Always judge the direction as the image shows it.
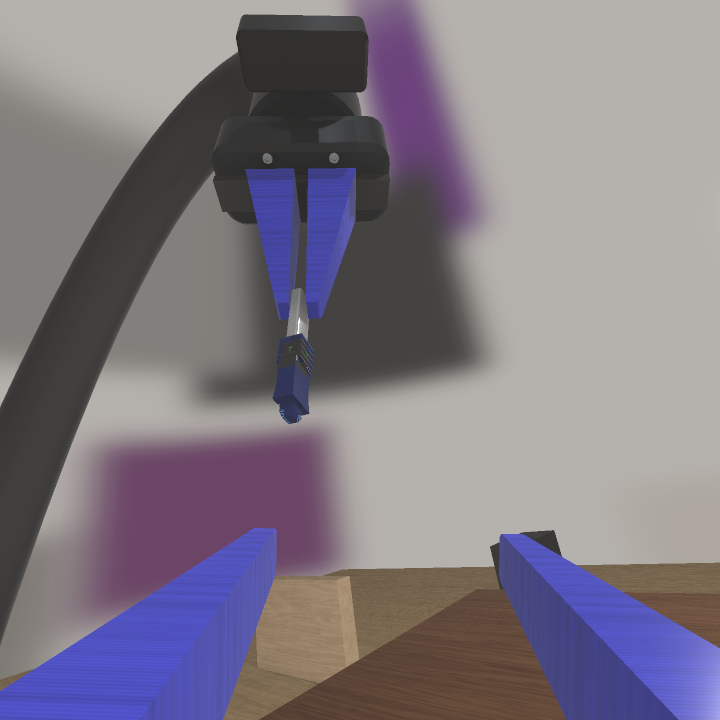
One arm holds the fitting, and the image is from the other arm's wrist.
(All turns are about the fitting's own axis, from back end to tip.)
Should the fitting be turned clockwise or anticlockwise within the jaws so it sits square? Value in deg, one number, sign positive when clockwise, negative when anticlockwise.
19.2
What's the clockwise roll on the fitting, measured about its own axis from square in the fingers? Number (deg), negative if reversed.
-19.2
